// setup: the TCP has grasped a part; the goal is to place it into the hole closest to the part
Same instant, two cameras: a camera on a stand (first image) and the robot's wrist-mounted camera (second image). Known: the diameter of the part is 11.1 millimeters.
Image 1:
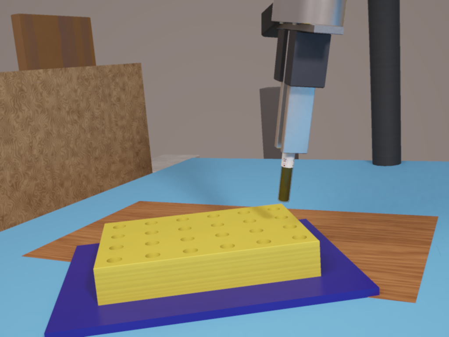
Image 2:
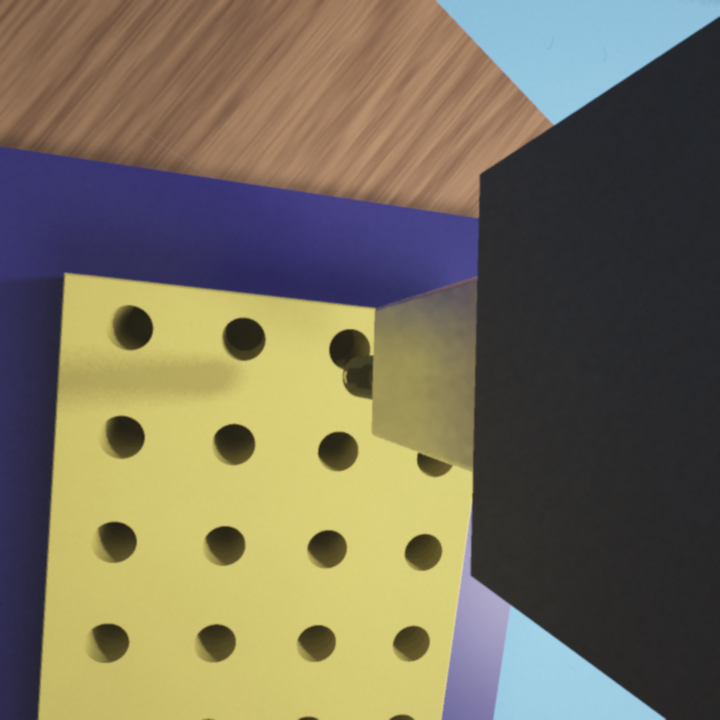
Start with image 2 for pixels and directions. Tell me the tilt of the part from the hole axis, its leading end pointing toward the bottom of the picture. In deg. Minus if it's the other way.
7

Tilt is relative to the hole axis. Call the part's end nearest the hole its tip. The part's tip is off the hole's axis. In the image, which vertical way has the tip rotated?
Down

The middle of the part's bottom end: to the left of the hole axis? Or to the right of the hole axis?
left

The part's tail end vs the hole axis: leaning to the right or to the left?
right

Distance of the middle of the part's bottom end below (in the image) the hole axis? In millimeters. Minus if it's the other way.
4.5

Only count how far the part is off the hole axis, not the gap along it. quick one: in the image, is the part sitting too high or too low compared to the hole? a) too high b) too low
b

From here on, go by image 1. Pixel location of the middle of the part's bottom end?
[283, 200]

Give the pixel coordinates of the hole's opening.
[289, 226]

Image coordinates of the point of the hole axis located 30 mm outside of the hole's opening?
[288, 195]

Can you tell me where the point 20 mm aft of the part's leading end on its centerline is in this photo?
[285, 179]

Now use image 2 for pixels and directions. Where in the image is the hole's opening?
[349, 349]

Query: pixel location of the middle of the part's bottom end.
[361, 376]

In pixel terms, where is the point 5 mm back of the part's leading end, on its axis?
[367, 377]

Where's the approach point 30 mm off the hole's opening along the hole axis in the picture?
[369, 361]

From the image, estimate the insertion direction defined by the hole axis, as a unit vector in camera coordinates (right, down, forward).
[-0.18, -0.13, 0.98]

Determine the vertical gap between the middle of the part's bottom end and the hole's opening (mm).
25.1

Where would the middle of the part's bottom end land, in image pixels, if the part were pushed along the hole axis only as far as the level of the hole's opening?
[346, 364]

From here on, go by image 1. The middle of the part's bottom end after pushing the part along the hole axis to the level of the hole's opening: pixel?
[284, 227]
